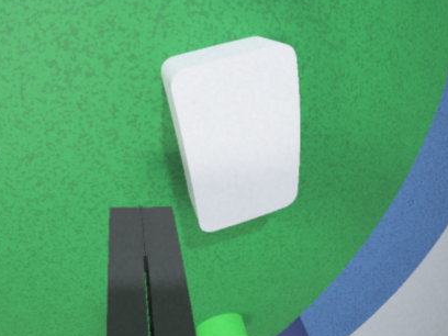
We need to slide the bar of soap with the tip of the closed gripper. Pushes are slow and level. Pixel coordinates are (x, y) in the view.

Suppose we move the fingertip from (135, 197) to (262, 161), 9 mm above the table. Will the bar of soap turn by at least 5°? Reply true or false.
true

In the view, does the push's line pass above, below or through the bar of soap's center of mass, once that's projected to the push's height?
Below it

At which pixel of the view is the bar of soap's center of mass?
(237, 138)
